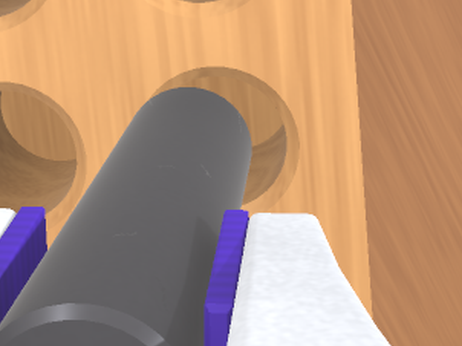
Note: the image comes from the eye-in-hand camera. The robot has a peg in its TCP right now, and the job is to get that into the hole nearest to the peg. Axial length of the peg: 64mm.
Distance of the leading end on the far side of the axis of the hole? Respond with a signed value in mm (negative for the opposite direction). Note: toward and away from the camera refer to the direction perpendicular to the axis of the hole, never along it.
-2.2
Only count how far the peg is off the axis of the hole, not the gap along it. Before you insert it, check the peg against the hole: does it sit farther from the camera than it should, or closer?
Closer
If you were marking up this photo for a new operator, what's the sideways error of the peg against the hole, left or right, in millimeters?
Left, 3.6 mm
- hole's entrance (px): [216, 147]
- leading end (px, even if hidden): [189, 146]
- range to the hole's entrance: 14.7 cm
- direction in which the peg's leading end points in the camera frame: [0.03, -0.19, 0.98]
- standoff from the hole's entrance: 9.8 mm
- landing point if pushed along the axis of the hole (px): [198, 125]
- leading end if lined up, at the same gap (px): [209, 169]
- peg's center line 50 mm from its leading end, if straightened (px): [116, 325]
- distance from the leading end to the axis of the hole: 4.2 mm
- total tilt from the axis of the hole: 0°
